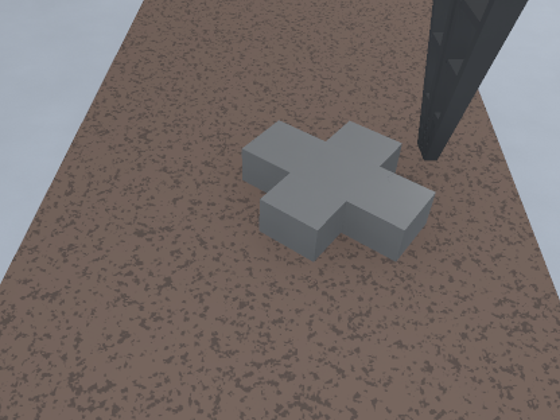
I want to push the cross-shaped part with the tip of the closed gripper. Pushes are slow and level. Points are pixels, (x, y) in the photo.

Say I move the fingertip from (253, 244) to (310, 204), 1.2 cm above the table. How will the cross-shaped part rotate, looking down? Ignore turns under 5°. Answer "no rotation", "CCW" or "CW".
no rotation
